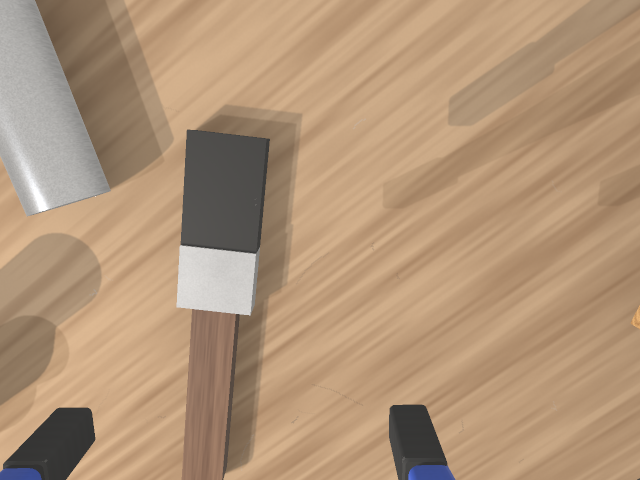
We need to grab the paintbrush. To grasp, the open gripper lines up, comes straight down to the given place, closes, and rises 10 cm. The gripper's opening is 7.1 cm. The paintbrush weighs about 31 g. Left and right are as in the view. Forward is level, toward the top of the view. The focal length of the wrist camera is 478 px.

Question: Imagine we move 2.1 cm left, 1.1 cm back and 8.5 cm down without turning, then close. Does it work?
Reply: Yes.

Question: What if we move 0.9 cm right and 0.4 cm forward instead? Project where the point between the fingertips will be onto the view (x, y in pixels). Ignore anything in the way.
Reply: (278, 409)

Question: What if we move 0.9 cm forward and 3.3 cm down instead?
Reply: (258, 331)

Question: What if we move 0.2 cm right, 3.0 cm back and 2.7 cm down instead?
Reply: (264, 457)

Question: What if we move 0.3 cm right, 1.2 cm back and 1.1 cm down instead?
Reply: (259, 436)
